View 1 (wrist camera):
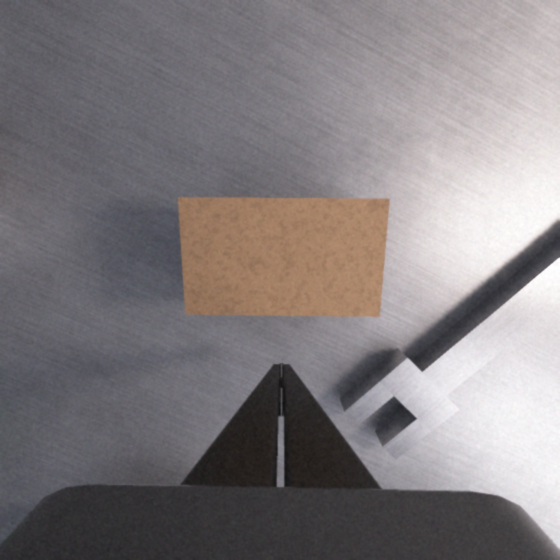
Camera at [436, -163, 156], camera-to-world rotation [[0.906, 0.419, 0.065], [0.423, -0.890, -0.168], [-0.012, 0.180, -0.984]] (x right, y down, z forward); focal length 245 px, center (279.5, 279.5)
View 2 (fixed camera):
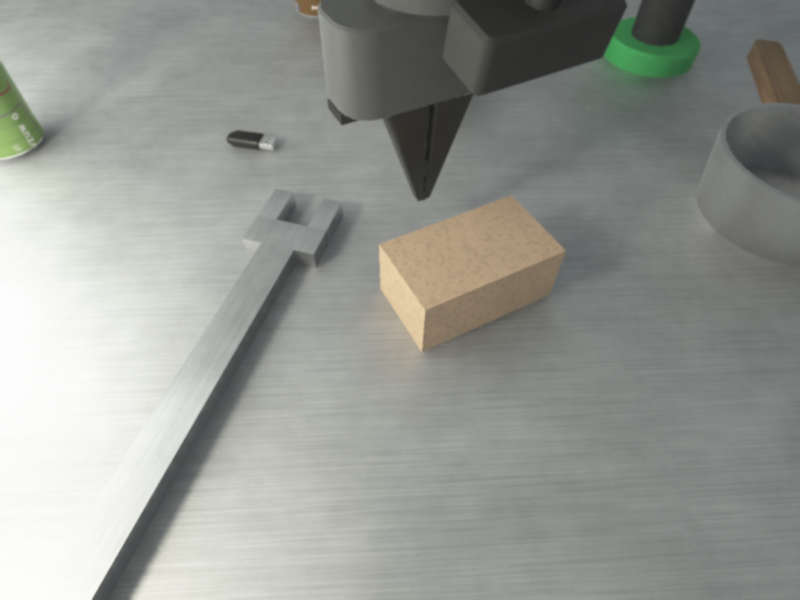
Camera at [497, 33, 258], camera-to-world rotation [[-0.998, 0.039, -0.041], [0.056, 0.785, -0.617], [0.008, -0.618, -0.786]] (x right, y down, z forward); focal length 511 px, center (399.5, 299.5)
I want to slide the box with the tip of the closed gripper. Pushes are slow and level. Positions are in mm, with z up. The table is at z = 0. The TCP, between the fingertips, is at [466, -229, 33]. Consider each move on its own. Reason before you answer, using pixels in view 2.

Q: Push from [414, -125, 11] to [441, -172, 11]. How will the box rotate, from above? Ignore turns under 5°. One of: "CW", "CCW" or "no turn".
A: Center of mass: [468, 270]
Path: [524, 343] to [467, 282]
Looking along the push, its line passes 1 mm left of the center of mass.
That leaves almost no lever to turn it.
Answer: no turn

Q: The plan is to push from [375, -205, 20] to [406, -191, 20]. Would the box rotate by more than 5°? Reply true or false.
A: Center of mass: [468, 270]
Path: [560, 232] to [518, 249]
Looking along the push, its line passes 1 mm right of the center of mass.
That leaves almost no lever to turn it.
Answer: false

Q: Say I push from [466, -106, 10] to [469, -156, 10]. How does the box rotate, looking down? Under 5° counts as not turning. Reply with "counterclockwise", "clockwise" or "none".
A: Center of mass: [468, 270]
Path: [437, 376] to [425, 305]
Looking along the push, its line passes 28 mm left of the center of mass.
Pushing on the left turns it clockwise.
Answer: clockwise

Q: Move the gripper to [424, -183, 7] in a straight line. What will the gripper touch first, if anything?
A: Path of the gripper's tip: [421, 197] to [490, 272]
Height above the table: 33 mm to 7 mm
After 34 mm, a finger hits the box at [464, 213].
Answer: The box

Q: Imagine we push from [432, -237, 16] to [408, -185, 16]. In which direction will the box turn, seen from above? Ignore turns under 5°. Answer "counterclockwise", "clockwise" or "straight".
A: Center of mass: [468, 270]
Path: [468, 207] to [516, 260]
Looking along the push, its line passes 35 mm left of the center of mass.
Pushing on the left turns it clockwise.
Answer: clockwise

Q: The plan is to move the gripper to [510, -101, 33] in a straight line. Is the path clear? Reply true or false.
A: Path of the gripper's tip: [421, 197] to [355, 366]
Height above the table: 33 mm to 33 mm
After 40 mm, a finger hits the box at [409, 232].
Answer: false

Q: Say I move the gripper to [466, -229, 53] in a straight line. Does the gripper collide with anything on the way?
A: Path of the gripper's tip: [421, 197] to [422, 172]
Height above the table: 33 mm to 53 mm
Nothing is in the way.
Answer: No.

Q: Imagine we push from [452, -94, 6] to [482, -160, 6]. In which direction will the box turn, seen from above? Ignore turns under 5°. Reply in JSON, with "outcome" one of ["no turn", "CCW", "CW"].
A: Center of mass: [468, 270]
Path: [466, 398] to [403, 304]
Looking along the push, its line passes 43 mm left of the center of mass.
Pushing on the left turns it clockwise.
Answer: {"outcome": "CW"}
